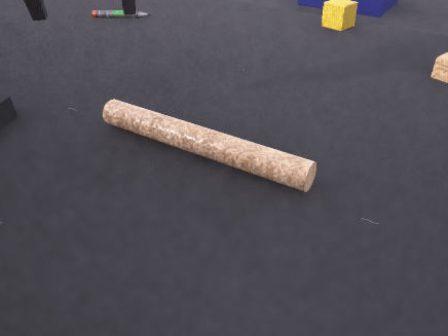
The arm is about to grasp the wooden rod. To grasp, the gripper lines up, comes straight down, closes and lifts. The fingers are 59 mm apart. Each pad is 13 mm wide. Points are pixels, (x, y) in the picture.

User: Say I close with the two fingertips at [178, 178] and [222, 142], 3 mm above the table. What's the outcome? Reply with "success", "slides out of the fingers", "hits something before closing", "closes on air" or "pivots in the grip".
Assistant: success
